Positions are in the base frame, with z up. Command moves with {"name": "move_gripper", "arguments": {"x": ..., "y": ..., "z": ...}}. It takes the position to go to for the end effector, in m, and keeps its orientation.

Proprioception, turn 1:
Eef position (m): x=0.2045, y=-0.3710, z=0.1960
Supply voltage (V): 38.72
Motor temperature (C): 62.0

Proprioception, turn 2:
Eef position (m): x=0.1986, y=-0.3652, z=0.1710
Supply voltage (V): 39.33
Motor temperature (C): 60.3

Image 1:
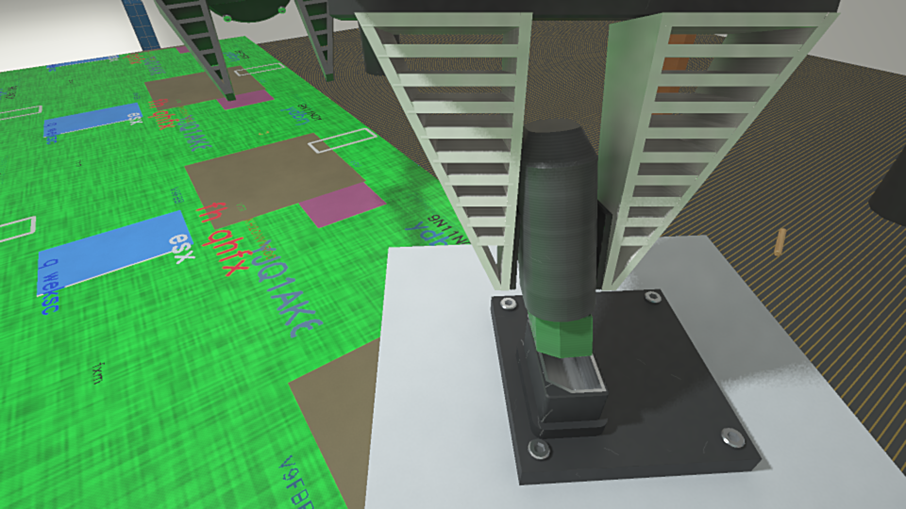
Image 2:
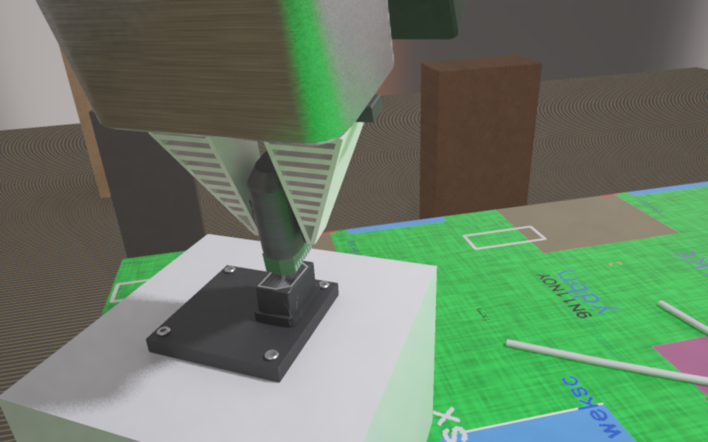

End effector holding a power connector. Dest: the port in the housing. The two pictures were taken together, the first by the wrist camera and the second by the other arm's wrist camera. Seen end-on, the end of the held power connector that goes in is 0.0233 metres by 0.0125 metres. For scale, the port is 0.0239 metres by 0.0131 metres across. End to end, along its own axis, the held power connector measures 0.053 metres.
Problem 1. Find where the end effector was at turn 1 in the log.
x=0.2045, y=-0.3710, z=0.1960
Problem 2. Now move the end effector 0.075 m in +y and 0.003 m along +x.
{"name": "move_gripper", "arguments": {"x": 0.2016, "y": -0.2902, "z": 0.1710}}
